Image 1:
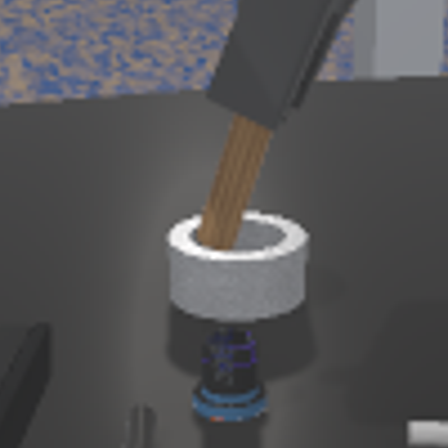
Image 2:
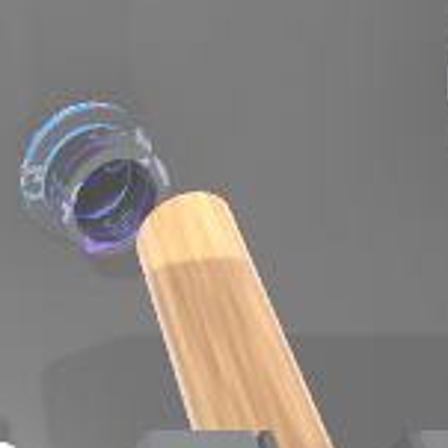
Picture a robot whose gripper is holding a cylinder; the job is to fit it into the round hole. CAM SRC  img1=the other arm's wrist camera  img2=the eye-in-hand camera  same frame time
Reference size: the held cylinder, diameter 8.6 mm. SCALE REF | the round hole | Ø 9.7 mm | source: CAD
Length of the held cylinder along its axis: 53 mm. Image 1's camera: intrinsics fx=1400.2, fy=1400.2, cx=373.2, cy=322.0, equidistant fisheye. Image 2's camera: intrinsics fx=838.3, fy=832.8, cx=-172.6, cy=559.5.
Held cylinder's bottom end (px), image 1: (215, 240)
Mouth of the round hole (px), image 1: (229, 338)
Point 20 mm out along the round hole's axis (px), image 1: (228, 253)
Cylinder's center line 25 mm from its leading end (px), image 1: (248, 137)
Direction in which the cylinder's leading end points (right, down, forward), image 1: [-0.32, 0.82, 0.47]
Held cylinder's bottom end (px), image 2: (183, 233)
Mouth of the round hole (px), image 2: (115, 202)
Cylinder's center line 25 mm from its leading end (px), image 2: (251, 419)
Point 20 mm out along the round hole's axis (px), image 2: (169, 254)
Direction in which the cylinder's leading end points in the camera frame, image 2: [0.02, -0.82, 0.57]
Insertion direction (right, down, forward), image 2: [0.00, -0.61, 0.79]
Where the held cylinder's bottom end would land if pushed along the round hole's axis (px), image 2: (118, 176)
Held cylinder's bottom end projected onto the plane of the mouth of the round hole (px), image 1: (216, 337)
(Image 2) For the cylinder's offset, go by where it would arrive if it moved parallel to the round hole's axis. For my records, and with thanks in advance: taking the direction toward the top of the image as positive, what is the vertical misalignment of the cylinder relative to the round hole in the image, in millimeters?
+2.9 mm
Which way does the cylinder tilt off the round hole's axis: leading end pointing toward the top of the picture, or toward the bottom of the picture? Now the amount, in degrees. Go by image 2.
Up, 18 deg
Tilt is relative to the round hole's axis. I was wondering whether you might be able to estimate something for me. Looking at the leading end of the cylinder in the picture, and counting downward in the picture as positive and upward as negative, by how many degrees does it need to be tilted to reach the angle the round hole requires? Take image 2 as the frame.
+18°
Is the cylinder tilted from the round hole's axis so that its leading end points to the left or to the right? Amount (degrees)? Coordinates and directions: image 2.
Right, 1 deg
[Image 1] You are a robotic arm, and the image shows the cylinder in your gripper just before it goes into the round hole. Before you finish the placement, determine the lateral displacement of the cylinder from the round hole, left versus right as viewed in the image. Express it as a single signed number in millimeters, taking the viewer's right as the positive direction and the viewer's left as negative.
-2.9 mm
